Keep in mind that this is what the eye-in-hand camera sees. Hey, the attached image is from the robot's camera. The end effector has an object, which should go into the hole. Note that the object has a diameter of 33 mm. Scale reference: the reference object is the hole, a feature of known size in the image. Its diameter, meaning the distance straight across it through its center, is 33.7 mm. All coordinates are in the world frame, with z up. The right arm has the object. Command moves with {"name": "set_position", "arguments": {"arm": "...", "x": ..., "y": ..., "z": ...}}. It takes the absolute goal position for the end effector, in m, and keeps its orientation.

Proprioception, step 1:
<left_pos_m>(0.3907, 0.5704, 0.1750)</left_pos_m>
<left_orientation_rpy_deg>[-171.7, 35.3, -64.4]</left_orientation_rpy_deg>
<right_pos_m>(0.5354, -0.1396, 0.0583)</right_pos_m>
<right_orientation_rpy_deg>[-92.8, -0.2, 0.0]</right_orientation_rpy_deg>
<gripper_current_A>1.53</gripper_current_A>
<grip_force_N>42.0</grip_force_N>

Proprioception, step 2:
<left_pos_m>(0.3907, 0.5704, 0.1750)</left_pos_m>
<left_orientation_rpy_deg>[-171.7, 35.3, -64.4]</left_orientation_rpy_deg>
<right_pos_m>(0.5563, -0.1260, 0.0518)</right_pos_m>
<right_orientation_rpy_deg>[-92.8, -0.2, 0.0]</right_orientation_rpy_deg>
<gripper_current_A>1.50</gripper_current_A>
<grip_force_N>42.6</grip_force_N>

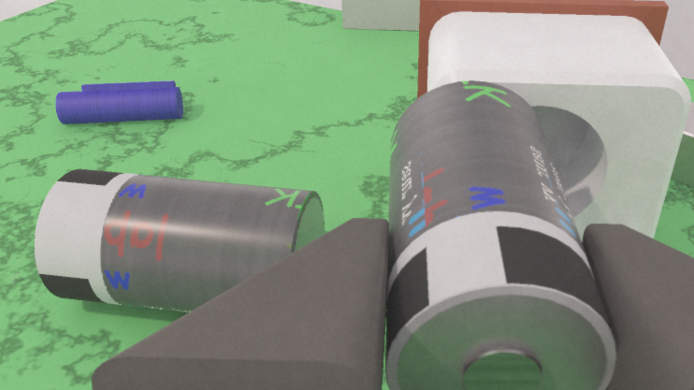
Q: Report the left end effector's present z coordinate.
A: 0.1750 m

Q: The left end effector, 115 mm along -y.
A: {"name": "set_position", "arguments": {"arm": "left", "x": 0.3907, "y": 0.4554, "z": 0.1750}}

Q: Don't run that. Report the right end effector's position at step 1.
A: (0.5354, -0.1396, 0.0583)
